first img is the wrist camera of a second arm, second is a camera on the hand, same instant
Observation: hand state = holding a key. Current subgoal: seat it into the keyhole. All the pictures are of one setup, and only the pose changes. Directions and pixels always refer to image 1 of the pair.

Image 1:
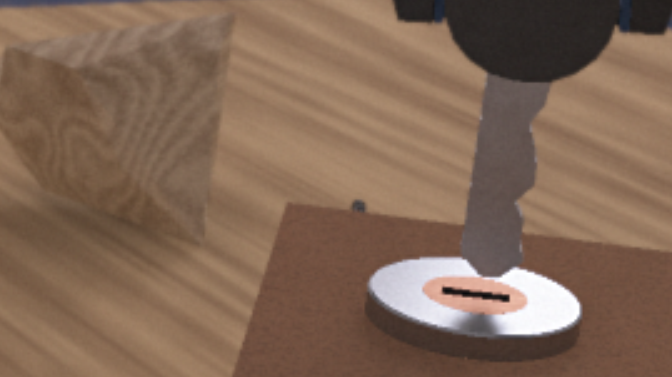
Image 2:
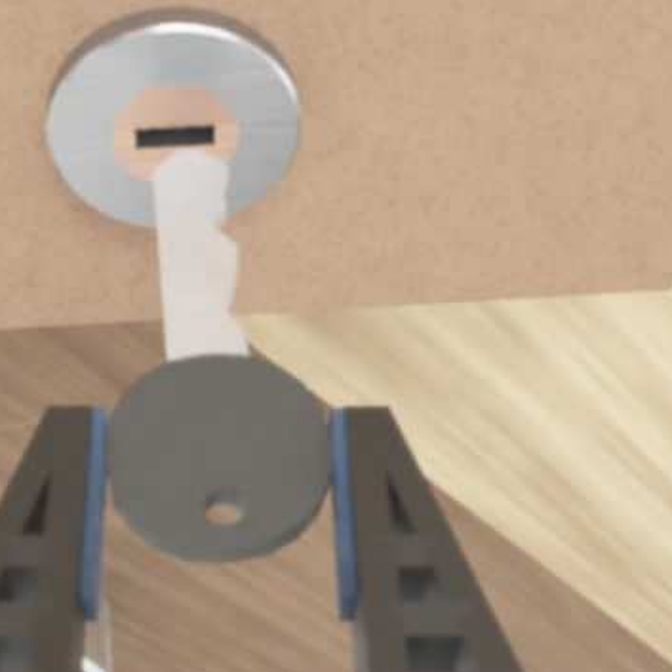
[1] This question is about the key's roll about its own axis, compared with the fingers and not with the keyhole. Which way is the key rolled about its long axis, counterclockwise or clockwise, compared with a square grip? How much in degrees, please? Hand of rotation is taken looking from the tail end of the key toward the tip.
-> Clockwise, 1°
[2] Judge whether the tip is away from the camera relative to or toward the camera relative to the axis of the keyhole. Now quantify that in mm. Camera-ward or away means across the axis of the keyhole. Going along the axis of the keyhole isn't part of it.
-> Toward, 0.2 mm
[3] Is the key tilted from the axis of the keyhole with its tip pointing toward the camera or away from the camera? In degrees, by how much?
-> Away, 7°
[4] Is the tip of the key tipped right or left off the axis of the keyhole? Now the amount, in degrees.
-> Left, 1°

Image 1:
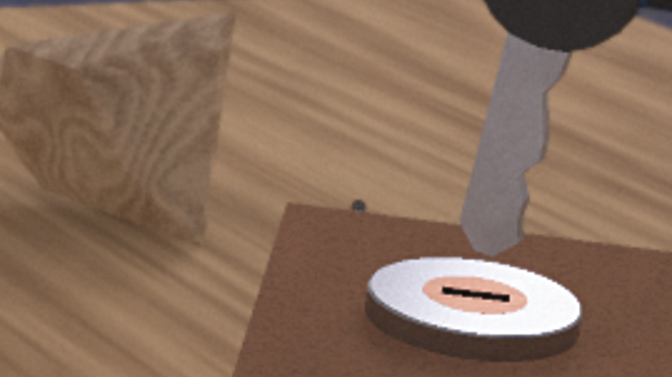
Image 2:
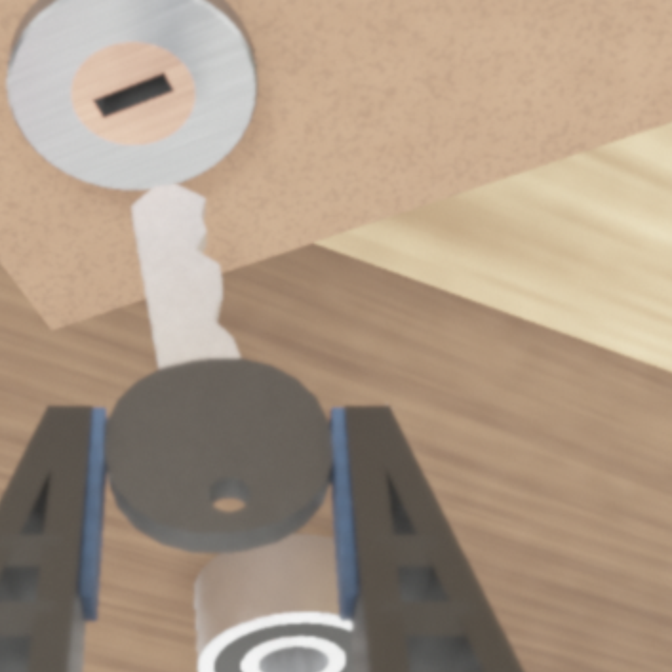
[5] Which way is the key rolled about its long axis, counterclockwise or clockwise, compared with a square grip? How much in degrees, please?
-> 0°
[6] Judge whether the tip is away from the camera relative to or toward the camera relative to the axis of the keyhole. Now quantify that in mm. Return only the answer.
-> Toward, 8.0 mm
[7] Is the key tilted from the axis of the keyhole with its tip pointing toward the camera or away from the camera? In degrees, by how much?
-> Away, 1°
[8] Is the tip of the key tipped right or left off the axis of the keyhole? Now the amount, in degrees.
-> Left, 6°
